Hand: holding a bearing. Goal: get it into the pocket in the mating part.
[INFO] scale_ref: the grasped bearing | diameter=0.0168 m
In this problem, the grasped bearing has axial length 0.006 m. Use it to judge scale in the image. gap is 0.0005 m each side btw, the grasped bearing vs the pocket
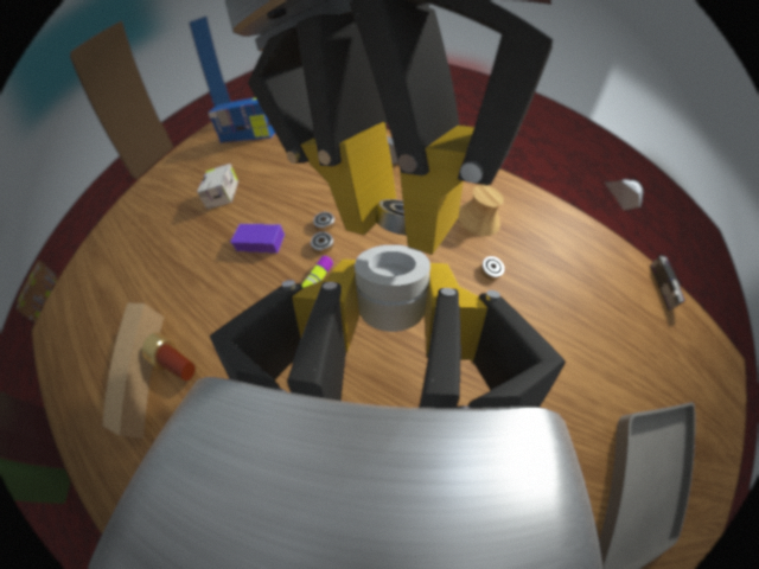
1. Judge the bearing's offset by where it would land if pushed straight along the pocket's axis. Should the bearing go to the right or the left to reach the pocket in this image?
The left
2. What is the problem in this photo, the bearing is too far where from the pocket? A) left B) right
B
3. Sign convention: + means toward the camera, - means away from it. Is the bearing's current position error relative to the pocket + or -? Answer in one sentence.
The error is -.
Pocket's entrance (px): [392, 262]
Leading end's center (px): [398, 224]
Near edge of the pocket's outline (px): [392, 276]
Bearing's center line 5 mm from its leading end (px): [402, 211]
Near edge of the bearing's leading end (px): [398, 234]
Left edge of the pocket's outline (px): [368, 262]
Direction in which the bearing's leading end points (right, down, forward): [-0.21, 0.77, 0.61]
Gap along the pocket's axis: 15 mm
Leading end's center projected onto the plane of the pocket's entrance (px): [398, 259]
